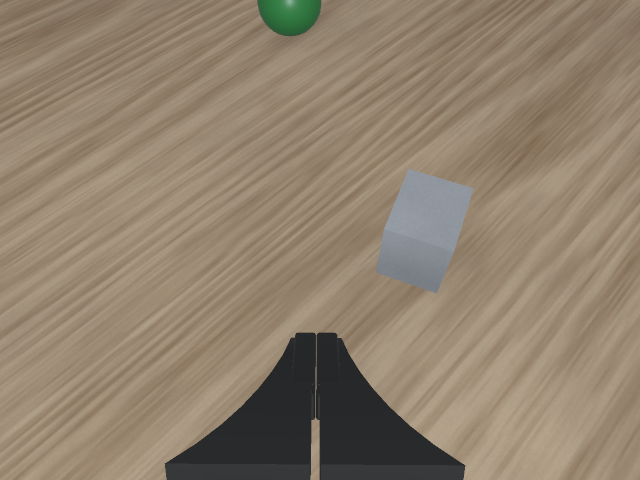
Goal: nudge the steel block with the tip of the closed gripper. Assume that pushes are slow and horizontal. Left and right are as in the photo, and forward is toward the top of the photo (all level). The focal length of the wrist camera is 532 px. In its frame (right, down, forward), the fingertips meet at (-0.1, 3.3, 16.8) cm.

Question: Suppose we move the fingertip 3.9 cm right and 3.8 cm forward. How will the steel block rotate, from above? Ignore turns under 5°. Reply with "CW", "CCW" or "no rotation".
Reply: CCW

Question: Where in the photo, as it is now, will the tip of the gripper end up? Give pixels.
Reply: (427, 243)

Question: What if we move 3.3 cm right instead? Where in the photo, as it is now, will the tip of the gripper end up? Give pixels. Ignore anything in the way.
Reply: (421, 343)

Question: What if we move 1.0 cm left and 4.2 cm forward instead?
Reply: (287, 234)

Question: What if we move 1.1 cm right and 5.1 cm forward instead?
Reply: (347, 213)

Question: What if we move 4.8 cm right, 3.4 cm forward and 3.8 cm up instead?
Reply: (481, 184)

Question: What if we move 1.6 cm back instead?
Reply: (316, 395)
